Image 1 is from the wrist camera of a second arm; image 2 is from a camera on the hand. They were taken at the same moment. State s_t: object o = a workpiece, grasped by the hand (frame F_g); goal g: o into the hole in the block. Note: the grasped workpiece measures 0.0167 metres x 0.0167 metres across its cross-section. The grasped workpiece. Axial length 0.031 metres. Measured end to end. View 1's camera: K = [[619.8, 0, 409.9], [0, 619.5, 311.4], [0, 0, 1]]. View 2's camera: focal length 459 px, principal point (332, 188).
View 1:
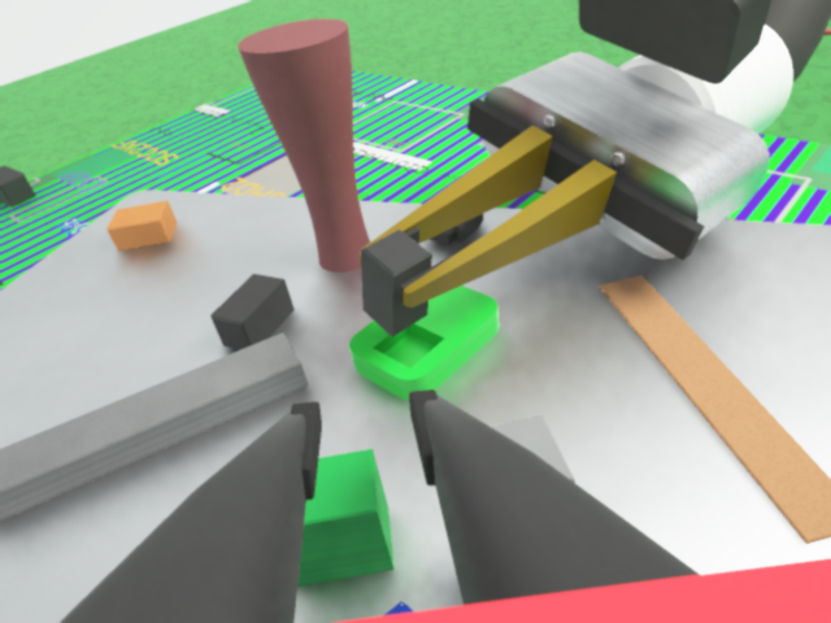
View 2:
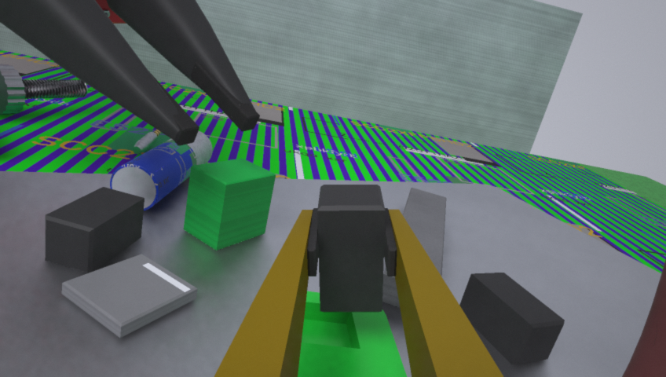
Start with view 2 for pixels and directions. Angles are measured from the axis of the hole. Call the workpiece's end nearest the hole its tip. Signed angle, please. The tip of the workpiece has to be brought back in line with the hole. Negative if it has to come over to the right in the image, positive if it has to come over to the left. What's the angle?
13°
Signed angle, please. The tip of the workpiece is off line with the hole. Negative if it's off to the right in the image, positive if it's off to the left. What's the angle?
-13°
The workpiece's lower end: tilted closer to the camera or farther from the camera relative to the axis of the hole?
farther
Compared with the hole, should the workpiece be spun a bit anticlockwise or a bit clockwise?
anticlockwise
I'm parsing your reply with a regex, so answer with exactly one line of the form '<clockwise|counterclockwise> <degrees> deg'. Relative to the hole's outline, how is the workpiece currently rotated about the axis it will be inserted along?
clockwise 7 deg
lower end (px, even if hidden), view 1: (395, 314)
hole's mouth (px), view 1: (408, 343)
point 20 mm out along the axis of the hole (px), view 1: (400, 300)
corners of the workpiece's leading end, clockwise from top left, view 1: (366, 312), (397, 294), (423, 316), (392, 336)
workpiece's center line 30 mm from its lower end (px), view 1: (396, 253)
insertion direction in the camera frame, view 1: [0.14, 0.78, 0.62]
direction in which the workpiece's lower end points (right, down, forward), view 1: [-0.03, 0.67, 0.74]
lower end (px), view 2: (350, 296)
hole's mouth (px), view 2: (323, 323)
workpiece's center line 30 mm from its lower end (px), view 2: (350, 199)
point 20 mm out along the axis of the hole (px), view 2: (338, 264)
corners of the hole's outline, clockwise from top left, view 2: (291, 299), (350, 307), (360, 348), (292, 341)
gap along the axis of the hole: 10.7 mm
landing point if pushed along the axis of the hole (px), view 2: (342, 327)
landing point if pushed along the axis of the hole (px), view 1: (399, 336)
